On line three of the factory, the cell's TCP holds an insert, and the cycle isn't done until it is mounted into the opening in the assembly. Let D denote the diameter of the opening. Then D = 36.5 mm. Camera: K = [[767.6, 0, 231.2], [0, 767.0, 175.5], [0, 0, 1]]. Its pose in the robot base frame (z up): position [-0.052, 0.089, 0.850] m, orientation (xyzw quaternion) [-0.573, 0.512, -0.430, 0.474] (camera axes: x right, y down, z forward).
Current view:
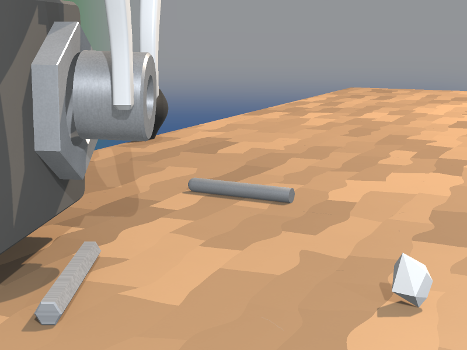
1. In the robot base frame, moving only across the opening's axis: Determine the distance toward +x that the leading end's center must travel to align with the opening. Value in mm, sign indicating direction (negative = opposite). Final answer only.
-0.3

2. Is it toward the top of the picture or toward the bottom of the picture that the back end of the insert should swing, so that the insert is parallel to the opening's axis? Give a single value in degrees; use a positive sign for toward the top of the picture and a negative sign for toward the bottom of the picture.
1

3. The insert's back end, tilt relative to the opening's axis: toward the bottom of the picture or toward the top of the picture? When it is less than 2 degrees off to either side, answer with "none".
none

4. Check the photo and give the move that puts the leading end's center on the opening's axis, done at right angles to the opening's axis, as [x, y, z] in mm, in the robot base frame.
[-0.3, 0.0, -3.0]

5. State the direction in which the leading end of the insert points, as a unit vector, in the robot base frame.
[-0.05, 1.00, 0.03]

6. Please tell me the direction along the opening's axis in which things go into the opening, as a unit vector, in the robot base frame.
[0.00, 1.00, 0.00]

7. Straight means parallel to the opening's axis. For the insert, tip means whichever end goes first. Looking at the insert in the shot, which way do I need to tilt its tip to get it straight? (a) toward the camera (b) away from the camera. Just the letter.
b

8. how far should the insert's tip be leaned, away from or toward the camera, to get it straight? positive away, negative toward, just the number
+3°

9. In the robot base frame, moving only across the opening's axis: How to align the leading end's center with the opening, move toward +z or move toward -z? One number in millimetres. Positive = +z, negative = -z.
-3.0
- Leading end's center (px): (84, 94)
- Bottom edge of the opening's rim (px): (81, 146)
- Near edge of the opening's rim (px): (67, 102)
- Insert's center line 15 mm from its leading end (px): (120, 96)
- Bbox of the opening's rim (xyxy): [67, 57, 93, 146]
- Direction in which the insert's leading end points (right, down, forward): [-1.00, -0.04, 0.05]
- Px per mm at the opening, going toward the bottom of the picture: 2.5
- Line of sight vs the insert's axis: 76 degrees
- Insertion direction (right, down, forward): [-0.99, -0.03, 0.10]
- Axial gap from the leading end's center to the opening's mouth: 1.2 mm
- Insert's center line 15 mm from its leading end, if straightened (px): (119, 95)
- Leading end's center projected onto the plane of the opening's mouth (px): (81, 94)
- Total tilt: 3 degrees
